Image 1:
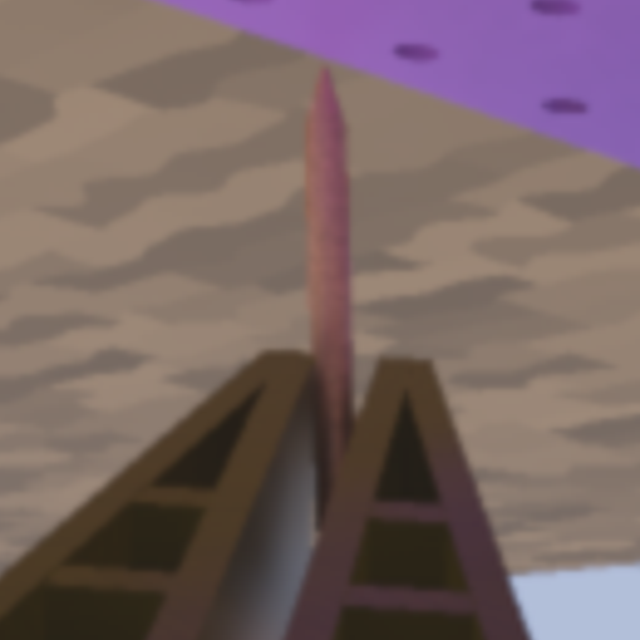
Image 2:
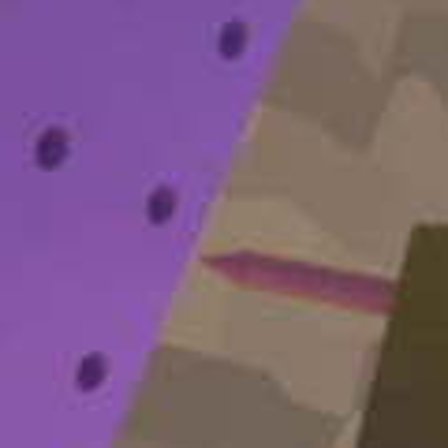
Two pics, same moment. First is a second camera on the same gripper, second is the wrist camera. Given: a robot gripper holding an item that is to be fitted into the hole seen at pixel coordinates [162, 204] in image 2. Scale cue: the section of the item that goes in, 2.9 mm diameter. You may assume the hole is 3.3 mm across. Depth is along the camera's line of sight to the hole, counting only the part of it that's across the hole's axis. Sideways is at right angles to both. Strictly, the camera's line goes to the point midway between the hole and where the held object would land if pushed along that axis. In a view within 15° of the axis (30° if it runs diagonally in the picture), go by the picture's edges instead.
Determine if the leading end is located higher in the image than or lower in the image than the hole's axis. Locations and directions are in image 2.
Lower
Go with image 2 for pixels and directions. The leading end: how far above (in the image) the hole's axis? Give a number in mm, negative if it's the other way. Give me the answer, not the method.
-2.8
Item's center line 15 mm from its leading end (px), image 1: (329, 282)
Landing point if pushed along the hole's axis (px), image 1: (324, 63)
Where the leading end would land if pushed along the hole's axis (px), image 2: (198, 258)
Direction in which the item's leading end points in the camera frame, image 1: [-0.05, -1.00, 0.08]
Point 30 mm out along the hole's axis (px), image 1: (377, 497)
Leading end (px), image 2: (200, 259)
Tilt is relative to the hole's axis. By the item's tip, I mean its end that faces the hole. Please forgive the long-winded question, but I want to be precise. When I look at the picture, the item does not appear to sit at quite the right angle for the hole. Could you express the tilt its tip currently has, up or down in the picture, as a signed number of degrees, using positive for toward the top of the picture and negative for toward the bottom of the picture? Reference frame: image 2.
-8°
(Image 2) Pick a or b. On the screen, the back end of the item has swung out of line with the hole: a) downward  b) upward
b
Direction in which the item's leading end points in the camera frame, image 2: [-0.88, -0.08, 0.47]
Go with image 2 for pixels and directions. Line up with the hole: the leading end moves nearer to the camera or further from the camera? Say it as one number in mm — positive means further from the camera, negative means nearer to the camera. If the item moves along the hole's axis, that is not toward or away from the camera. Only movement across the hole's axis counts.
-6.7
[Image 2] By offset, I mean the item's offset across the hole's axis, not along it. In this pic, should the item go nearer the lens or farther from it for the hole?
Nearer
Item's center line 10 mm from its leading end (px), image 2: (304, 281)
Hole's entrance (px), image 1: (416, 52)
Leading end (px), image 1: (324, 66)
